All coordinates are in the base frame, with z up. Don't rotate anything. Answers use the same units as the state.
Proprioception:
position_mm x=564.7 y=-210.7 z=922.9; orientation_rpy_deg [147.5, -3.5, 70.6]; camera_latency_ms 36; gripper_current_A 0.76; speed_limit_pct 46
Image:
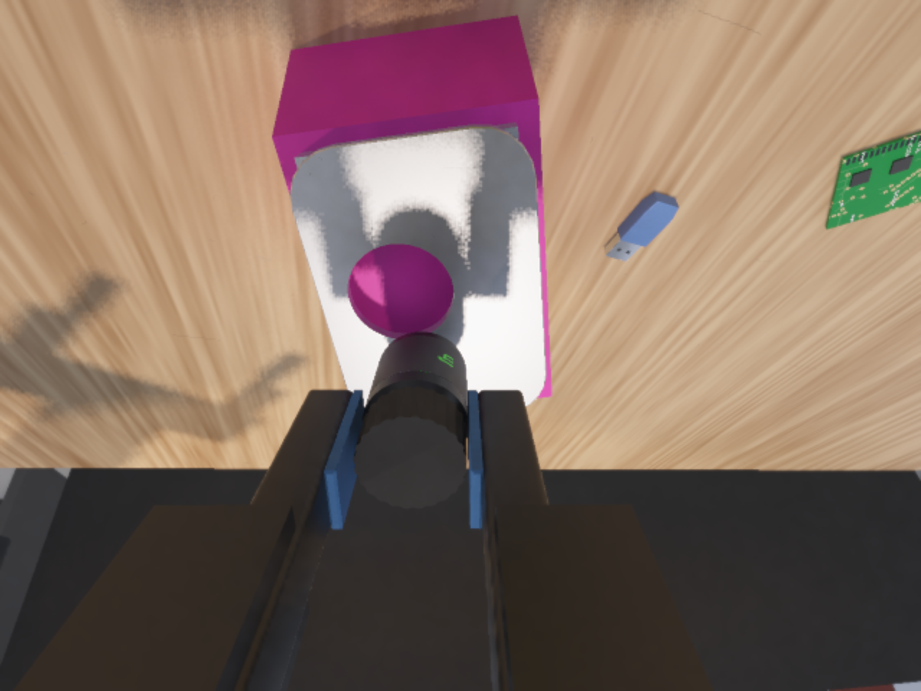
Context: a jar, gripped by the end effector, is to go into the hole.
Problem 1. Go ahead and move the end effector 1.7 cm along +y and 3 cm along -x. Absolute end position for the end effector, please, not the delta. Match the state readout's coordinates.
x=534.7 y=-193.7 z=922.9
